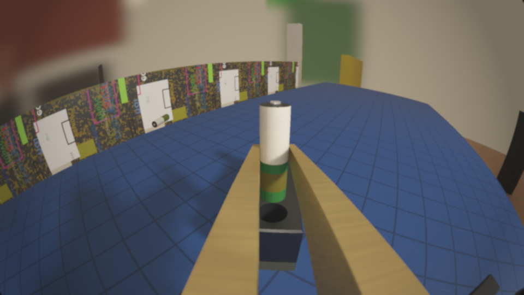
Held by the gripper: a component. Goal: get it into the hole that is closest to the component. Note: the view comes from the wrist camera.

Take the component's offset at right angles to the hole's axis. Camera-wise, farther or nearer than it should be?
Farther
